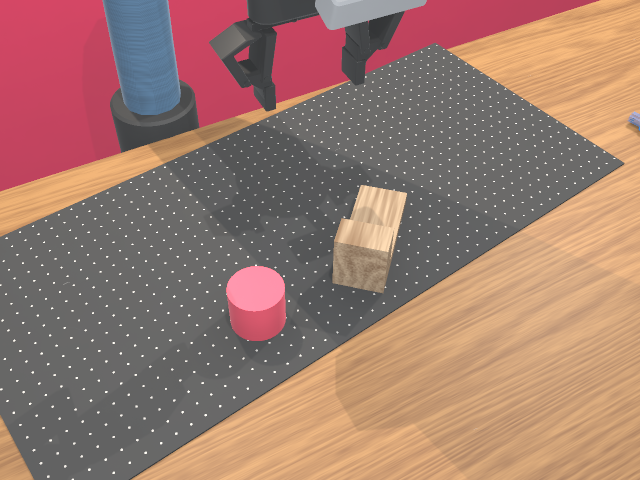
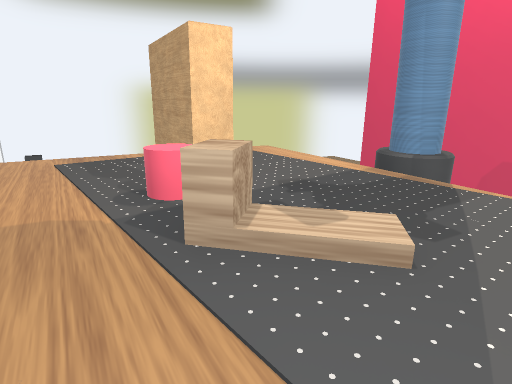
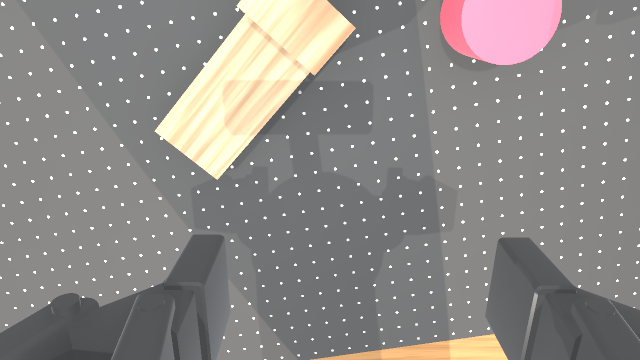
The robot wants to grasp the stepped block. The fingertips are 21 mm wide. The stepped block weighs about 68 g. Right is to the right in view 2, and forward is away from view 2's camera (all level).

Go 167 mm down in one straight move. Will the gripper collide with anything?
Yes
